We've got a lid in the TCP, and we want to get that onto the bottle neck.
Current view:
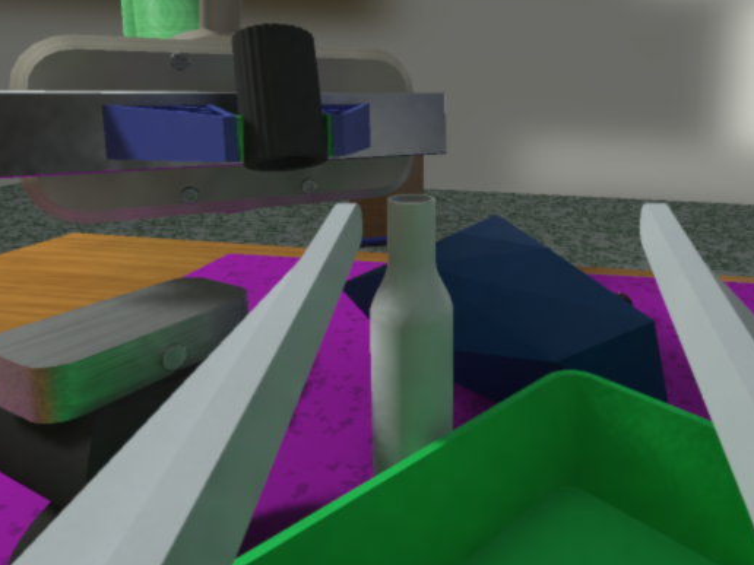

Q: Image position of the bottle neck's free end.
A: [411, 198]
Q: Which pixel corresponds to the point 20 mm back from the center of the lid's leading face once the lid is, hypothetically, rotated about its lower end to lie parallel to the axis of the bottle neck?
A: [283, 74]
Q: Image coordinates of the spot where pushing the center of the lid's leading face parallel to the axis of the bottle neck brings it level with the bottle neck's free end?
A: [288, 199]
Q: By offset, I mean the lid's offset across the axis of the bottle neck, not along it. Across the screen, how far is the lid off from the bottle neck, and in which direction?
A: 28.0 mm to the left
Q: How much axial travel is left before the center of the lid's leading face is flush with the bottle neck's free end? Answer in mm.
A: 8.5 mm
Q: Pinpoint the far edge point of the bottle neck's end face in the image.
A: [408, 193]
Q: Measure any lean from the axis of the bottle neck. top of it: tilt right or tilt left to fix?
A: right
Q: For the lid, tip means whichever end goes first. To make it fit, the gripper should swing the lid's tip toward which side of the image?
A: Left
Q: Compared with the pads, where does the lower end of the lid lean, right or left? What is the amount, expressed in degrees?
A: Left, 1 degree
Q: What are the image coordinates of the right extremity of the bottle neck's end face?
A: [435, 197]
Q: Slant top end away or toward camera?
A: toward
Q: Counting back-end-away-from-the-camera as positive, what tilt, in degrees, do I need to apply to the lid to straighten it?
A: -20 degrees
